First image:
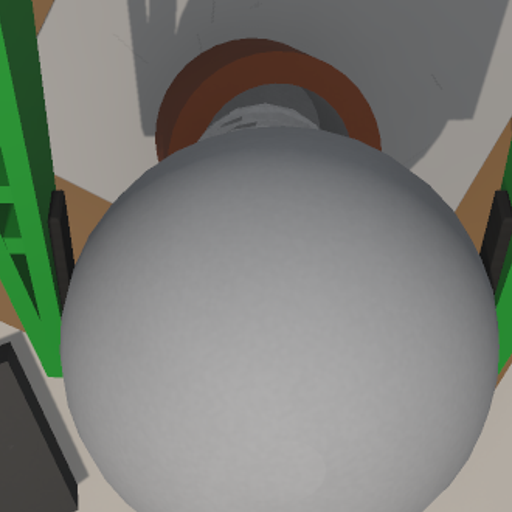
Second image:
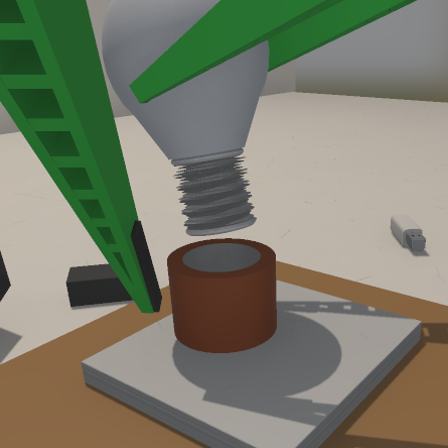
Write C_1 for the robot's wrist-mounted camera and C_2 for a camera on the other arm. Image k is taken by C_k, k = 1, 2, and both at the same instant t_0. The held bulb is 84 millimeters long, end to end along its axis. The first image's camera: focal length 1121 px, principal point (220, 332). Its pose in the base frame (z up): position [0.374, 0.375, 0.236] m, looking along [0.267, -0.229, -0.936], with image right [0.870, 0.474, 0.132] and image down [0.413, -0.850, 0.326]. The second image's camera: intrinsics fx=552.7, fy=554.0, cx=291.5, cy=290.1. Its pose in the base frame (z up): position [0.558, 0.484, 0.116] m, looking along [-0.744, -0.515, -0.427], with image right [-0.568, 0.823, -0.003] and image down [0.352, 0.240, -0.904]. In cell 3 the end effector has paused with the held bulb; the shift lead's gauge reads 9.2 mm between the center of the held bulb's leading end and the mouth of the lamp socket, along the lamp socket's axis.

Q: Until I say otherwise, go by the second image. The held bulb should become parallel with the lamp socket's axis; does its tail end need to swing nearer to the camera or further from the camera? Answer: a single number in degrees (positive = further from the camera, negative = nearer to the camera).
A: -10
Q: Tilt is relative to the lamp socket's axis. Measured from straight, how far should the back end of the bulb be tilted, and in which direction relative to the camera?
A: 10°, toward the camera
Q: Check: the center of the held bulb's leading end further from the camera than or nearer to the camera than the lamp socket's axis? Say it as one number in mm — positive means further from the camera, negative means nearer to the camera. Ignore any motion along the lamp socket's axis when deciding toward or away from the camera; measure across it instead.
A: +4
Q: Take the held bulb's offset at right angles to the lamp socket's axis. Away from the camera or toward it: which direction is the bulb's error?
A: Away from the camera.
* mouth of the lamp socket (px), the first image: (276, 162)
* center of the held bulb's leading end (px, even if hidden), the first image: (262, 176)
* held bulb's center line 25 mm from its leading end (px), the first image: (267, 237)
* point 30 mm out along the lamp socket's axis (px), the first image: (311, 199)
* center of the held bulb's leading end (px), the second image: (221, 228)
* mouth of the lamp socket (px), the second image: (221, 256)
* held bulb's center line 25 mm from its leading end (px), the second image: (207, 156)
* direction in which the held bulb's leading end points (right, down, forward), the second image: [0.15, 0.95, 0.28]
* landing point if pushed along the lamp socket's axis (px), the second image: (223, 252)
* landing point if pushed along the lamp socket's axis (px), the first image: (253, 165)
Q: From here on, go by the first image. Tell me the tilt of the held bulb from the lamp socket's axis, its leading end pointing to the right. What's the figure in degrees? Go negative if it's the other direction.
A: +8
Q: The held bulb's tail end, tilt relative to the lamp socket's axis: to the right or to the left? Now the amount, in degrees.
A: 8 deg left
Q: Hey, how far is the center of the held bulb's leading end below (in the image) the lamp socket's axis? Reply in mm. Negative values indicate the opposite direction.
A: 0
